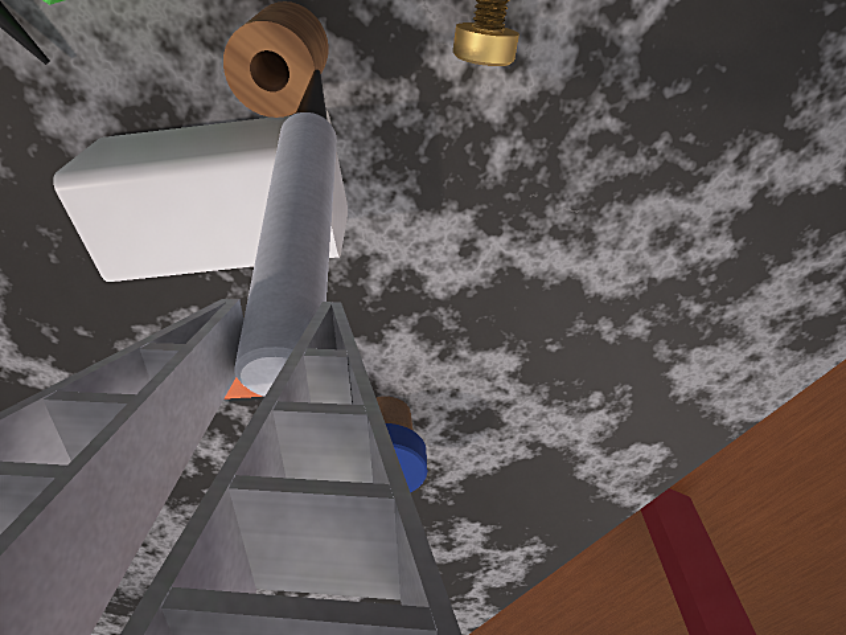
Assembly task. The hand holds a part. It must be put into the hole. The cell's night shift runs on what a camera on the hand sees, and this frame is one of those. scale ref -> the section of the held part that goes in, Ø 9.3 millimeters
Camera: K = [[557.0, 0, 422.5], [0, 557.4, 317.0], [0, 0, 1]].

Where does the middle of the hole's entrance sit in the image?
(269, 71)

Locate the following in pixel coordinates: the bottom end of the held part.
(317, 72)

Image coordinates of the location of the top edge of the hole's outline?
(266, 50)

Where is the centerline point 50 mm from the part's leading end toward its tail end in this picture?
(302, 183)

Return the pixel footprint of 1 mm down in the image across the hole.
4.1

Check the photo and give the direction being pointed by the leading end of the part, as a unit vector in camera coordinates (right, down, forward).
[-0.07, -0.75, 0.66]

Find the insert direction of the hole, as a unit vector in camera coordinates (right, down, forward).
[-0.03, -0.60, 0.80]

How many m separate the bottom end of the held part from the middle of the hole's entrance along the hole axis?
0.000 m

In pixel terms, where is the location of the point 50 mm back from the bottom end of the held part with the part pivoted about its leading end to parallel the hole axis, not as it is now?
(286, 136)

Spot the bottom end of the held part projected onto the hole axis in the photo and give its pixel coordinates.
(269, 71)

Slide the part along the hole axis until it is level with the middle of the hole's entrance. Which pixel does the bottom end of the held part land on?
(317, 72)

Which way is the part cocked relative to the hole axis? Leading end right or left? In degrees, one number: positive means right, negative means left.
-2

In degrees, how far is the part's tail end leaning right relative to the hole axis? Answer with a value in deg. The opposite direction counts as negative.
2

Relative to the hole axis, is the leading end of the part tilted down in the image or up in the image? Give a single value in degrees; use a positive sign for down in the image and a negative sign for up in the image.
-12

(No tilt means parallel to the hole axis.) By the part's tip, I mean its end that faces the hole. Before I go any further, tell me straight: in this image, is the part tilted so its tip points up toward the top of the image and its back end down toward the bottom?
Yes
